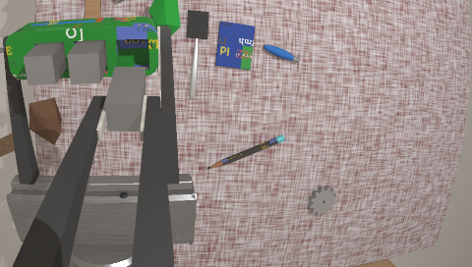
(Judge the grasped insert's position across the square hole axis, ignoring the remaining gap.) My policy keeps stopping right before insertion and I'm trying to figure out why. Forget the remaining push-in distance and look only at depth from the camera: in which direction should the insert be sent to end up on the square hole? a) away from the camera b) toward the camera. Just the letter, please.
b

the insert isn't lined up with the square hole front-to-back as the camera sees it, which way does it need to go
forward, toward the camera

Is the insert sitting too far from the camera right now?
Yes

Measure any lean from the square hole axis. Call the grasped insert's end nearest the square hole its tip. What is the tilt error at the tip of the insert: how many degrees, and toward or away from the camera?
9.2° toward the camera

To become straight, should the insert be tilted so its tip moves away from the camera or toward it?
It should be tilted so its tip moves away from the camera.

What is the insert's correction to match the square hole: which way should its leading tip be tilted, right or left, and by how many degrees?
Left, 2.1 degrees

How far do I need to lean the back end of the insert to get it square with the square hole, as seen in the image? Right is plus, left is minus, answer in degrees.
2.1°

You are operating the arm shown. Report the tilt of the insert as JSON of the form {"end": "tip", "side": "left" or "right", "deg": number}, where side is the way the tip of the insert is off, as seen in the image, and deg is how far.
{"end": "tip", "side": "right", "deg": 2.1}
